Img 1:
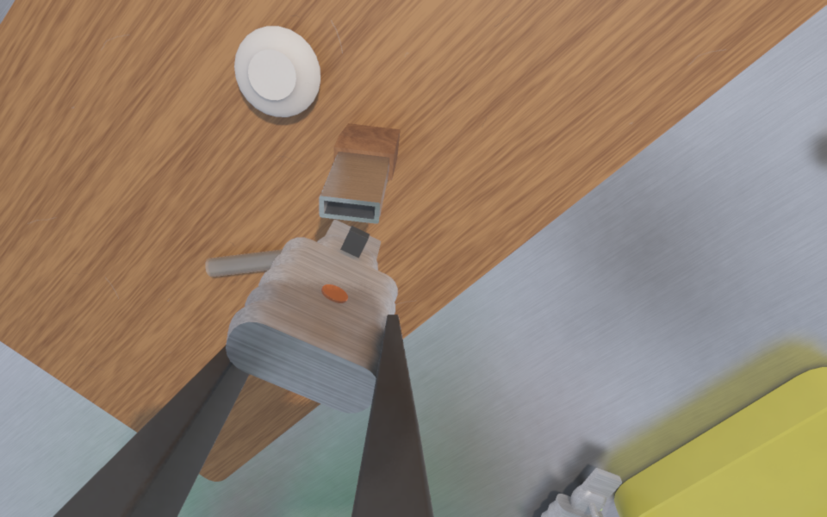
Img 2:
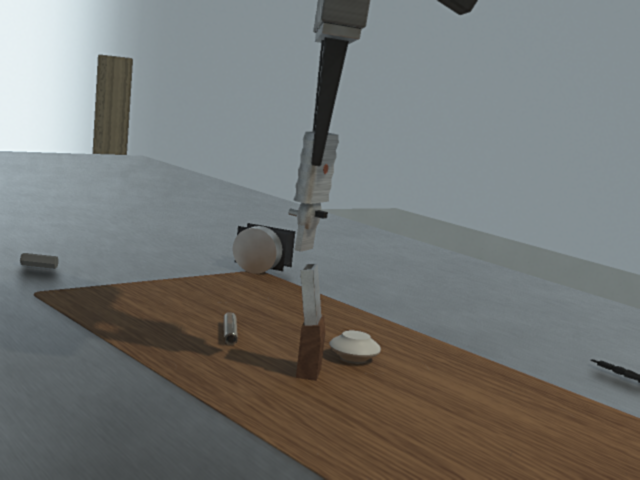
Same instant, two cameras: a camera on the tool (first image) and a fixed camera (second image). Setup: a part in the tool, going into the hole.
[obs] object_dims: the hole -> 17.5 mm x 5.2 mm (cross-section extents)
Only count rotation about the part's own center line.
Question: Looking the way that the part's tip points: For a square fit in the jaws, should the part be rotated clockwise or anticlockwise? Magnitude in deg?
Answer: Anticlockwise, 30°
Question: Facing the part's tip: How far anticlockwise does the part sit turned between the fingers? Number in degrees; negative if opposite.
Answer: 30
